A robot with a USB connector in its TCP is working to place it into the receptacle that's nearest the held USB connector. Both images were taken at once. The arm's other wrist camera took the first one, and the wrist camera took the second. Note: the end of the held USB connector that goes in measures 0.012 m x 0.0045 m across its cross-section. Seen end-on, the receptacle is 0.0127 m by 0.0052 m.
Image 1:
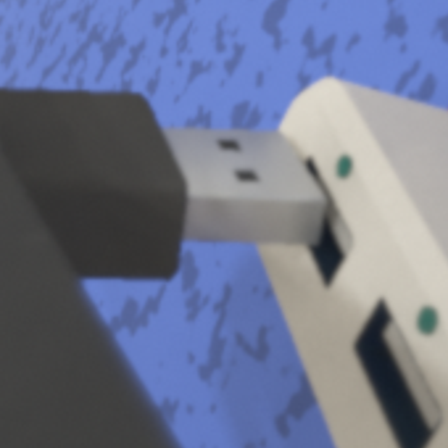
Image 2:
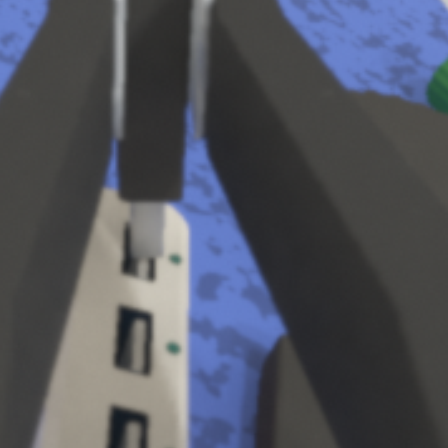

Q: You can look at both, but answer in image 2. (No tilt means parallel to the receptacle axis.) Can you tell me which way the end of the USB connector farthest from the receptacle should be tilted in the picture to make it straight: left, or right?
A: Right
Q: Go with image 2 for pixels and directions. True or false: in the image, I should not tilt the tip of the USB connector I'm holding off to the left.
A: False
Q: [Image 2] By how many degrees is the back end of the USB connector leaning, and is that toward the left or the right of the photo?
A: 14°, toward the left.
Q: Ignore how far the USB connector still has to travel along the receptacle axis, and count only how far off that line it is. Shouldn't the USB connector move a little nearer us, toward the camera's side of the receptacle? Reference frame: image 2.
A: Yes
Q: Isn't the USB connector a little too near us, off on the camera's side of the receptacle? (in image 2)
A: No
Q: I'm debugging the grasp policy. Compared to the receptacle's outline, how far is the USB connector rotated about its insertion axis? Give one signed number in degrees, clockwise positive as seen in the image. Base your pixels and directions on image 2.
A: -5°
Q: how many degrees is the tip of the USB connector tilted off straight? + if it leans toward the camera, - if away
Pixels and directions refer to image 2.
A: -5°
